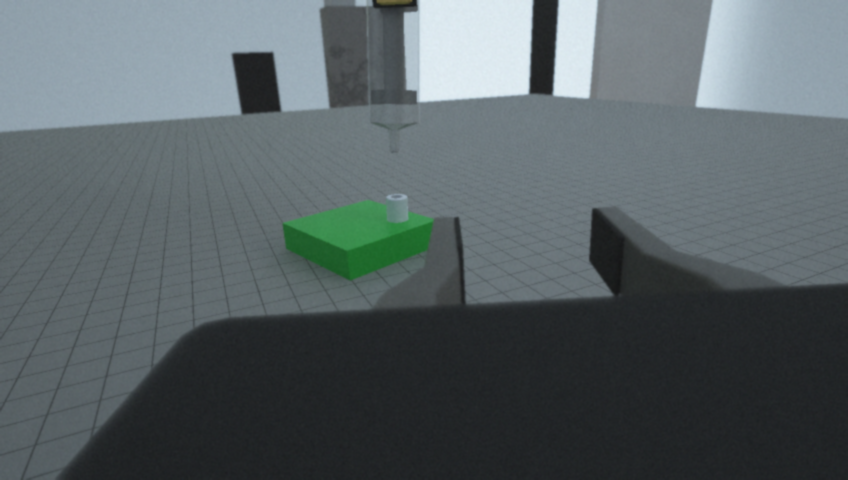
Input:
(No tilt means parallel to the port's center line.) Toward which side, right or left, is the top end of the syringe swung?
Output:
right

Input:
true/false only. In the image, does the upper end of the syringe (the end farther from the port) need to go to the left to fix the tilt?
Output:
true

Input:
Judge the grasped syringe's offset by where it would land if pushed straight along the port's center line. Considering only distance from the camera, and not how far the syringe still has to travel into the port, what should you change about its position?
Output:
Move it closer to the camera

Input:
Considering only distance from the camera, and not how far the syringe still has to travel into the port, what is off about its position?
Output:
It is too far from the camera

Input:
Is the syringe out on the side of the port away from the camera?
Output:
Yes

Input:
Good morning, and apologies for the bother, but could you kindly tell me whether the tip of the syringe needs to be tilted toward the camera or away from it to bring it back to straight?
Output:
Away

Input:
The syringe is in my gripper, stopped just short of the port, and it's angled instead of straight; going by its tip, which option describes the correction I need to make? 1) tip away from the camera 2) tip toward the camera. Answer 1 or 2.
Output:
1
